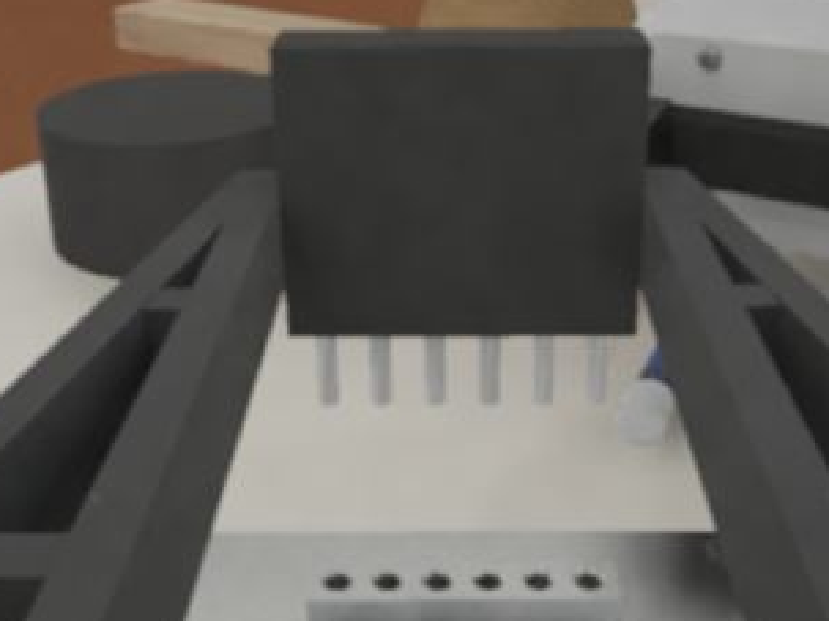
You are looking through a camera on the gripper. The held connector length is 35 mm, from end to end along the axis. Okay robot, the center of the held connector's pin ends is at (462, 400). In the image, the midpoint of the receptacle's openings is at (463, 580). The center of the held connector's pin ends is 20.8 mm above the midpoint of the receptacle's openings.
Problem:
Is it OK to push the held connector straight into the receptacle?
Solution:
Yes. It's lined up and straight, so slide it straight in.
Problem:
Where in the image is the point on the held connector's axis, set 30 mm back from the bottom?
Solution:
(460, 95)
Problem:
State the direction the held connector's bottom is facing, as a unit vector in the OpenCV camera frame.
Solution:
[0.01, 0.93, 0.37]
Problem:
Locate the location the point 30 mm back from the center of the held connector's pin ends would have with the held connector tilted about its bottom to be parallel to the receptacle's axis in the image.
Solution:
(460, 95)
